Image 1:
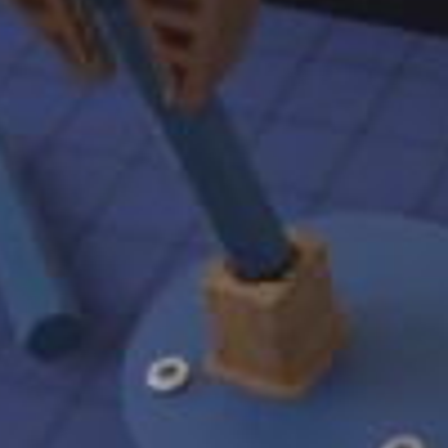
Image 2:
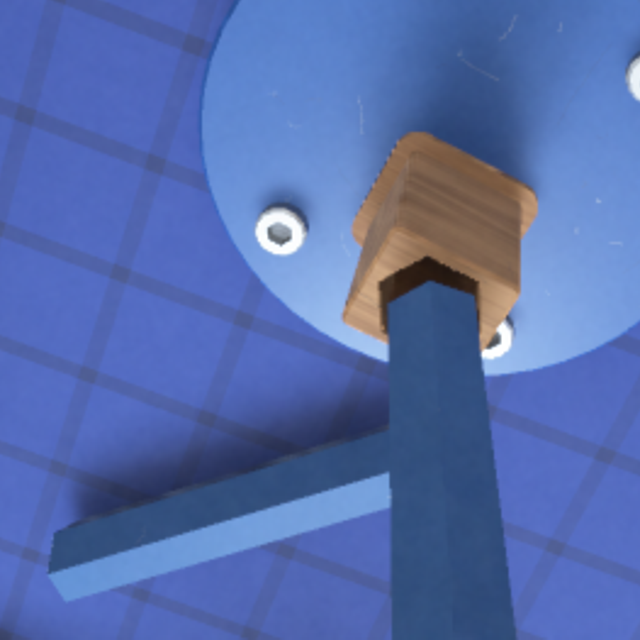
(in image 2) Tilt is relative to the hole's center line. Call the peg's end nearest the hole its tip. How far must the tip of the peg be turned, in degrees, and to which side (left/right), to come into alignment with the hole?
10 degrees, right

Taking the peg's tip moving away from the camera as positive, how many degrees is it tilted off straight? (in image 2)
-8°

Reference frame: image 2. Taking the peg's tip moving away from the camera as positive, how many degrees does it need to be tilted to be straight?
8°

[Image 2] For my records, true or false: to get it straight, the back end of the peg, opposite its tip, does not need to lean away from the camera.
True
